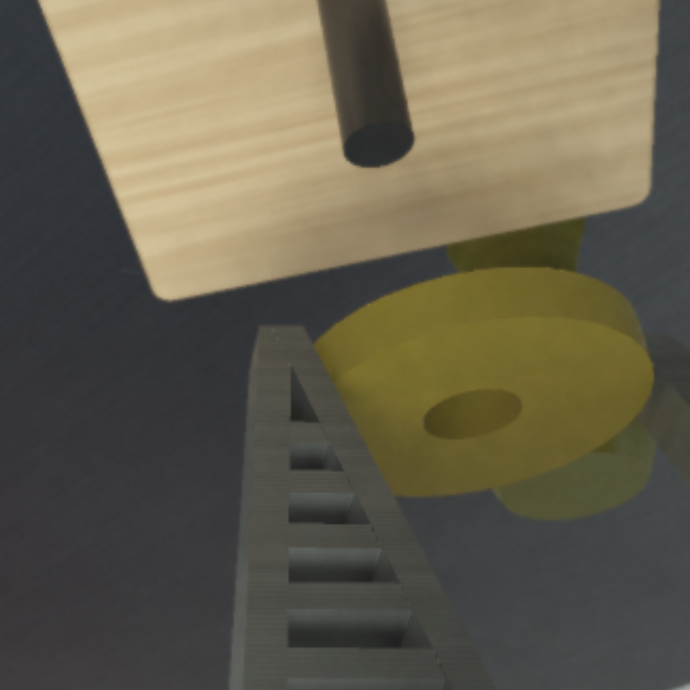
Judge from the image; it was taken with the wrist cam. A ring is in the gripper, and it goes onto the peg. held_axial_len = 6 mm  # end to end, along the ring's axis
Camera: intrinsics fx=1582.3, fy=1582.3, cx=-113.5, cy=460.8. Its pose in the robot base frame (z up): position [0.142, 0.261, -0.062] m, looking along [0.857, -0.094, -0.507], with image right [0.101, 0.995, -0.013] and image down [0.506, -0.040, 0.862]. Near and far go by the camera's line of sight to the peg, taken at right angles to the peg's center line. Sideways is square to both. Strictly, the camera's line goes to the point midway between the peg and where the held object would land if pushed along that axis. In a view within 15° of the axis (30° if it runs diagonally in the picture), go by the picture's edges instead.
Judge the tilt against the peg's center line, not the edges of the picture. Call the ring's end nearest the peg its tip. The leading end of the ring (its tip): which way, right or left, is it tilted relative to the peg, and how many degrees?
Left, 2°
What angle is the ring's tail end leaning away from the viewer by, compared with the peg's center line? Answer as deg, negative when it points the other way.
1
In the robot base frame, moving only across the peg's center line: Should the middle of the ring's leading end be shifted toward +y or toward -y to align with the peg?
-y
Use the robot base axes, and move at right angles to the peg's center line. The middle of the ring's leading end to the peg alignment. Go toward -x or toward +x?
-x
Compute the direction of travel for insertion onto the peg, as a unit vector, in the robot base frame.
[0.00, 0.00, -1.00]
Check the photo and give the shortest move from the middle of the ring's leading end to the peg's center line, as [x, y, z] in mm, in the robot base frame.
[-12.6, -7.7, 0.0]
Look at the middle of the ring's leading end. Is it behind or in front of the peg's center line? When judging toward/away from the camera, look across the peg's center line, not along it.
behind
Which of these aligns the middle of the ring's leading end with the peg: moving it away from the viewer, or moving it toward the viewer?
toward
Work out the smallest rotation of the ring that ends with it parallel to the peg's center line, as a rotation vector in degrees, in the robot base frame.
[2, 0, 0]
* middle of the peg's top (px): (378,145)
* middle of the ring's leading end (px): (460,365)
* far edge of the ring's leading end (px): (473,442)
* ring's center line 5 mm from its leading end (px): (469,404)
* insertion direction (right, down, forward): [0.01, -0.86, 0.51]
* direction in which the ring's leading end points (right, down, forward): [-0.02, -0.86, 0.50]
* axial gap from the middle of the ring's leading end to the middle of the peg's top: 20.7 mm
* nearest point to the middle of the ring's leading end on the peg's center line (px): (407,299)
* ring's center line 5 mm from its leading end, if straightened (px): (468,404)
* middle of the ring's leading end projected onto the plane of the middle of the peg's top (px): (429,215)
